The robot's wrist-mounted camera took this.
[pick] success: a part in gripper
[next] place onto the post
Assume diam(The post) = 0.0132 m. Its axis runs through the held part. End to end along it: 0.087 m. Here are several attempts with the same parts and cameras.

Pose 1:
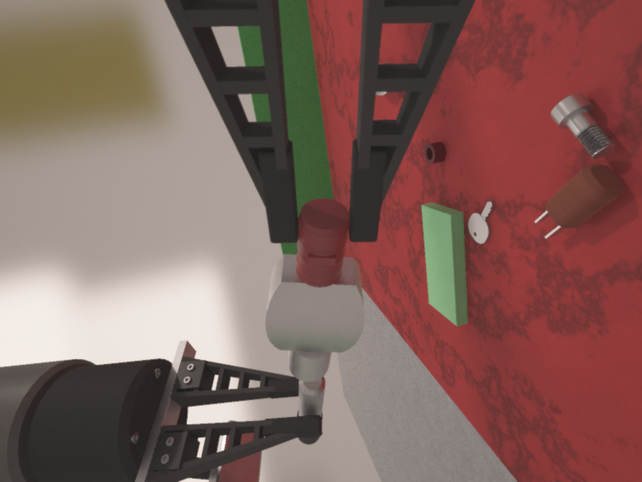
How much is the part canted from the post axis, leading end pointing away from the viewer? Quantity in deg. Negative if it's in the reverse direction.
0
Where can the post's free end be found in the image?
(312,380)

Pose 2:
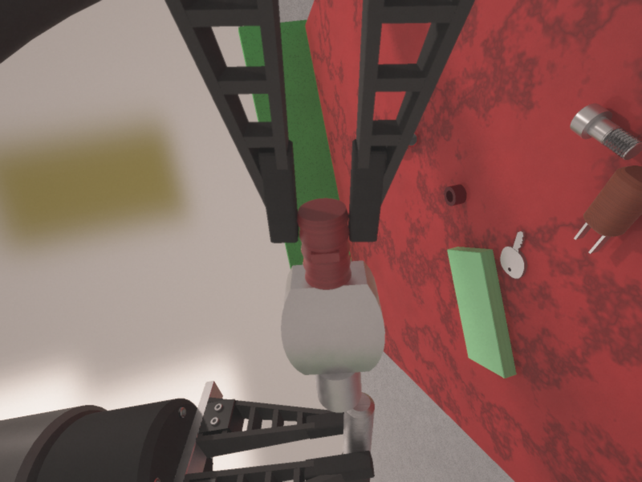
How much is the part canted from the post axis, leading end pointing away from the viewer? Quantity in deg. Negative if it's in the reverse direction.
3
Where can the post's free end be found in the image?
(359,401)

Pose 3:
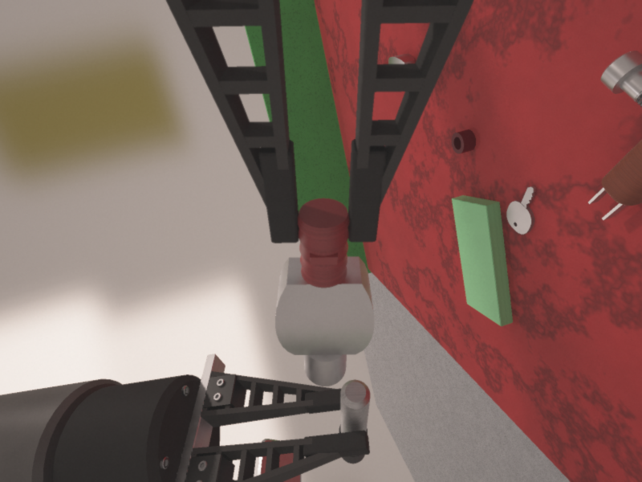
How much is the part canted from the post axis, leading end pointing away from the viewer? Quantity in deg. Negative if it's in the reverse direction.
0
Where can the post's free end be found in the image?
(355,391)

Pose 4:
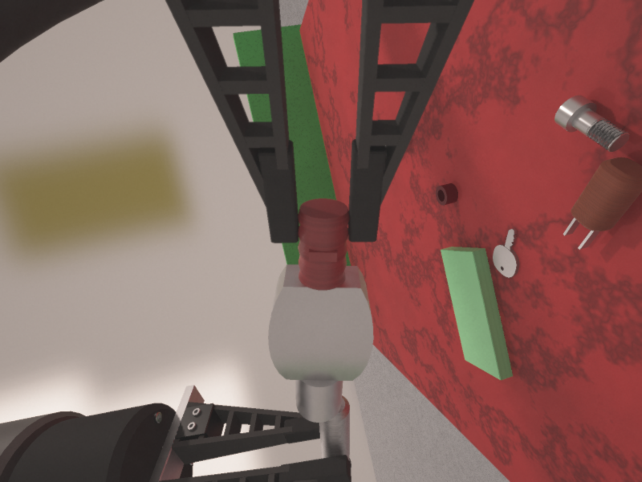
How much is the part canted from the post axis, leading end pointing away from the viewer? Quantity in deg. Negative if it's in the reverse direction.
1
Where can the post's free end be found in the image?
(334,403)

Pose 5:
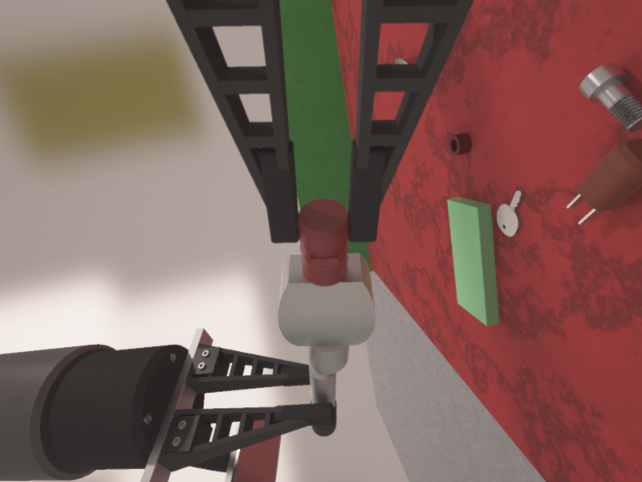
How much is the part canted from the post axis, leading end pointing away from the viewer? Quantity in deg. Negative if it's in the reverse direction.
4
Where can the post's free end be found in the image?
(322,365)

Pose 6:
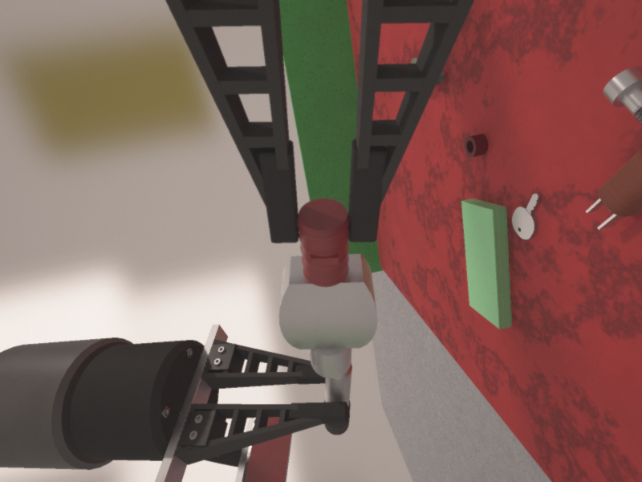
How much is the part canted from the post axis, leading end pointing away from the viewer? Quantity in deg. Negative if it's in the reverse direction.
3
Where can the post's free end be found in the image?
(338,364)

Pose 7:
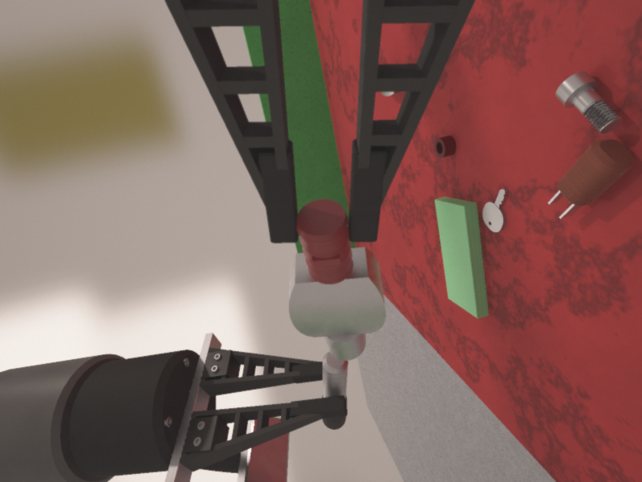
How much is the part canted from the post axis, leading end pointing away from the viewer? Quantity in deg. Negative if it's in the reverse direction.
10
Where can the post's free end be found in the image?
(335,359)

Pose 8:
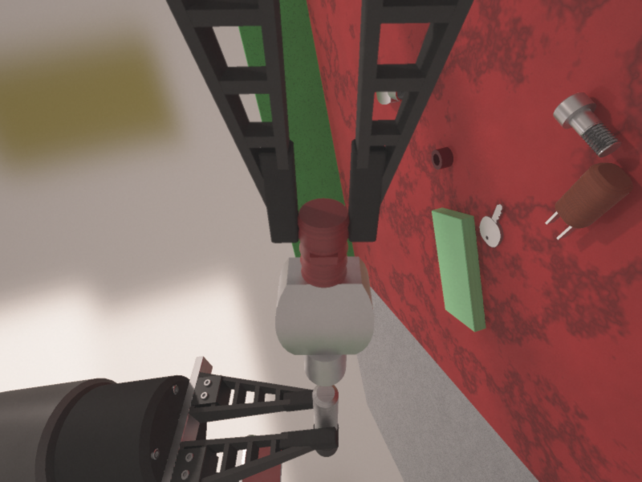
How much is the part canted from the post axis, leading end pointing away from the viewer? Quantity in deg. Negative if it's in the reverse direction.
0
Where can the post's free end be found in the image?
(325,392)
